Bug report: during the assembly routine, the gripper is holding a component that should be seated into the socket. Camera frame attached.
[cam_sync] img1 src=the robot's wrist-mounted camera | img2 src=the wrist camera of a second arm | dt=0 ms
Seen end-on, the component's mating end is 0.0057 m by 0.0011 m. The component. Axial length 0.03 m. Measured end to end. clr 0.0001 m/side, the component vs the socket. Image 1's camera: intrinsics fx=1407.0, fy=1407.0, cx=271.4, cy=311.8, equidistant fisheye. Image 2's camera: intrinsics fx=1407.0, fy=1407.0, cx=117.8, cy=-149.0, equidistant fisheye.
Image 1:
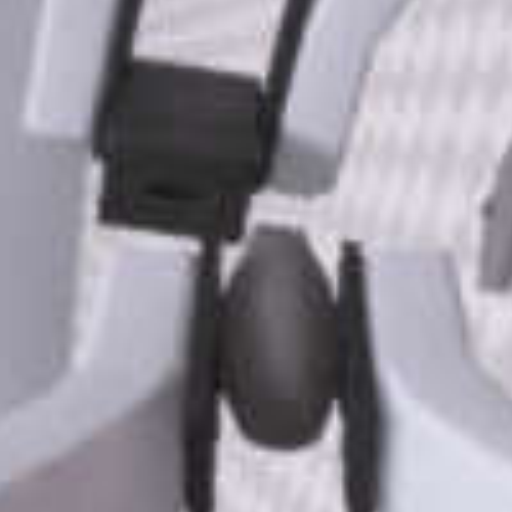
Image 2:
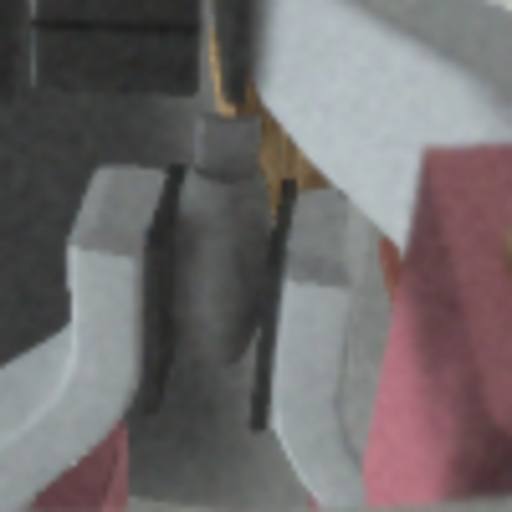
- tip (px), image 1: (280, 230)
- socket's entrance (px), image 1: (175, 195)
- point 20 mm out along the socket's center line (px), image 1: (157, 304)
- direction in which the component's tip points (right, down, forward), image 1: [0.01, -0.49, 0.87]
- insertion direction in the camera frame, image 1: [0.01, -0.49, 0.87]
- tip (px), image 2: (229, 118)
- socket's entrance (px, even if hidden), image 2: (118, 65)
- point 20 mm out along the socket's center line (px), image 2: (118, 237)
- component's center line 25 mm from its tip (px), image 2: (216, 316)
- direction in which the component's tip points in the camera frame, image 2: [0.00, -0.88, -0.47]
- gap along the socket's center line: 5 mm
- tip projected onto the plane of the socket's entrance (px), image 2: (231, 73)
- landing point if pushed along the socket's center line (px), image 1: (280, 207)
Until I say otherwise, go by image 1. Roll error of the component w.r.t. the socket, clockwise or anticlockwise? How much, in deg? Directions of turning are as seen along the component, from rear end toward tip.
0.0°
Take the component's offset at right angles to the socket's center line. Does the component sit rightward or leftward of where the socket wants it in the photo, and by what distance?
Rightward, 10 mm
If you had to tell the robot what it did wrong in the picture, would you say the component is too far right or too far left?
I'd say it's too far right.
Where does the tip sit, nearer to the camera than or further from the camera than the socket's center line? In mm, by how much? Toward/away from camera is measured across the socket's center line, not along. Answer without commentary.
0 mm
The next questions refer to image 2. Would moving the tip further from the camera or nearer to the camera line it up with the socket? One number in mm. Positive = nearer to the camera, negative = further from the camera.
-1
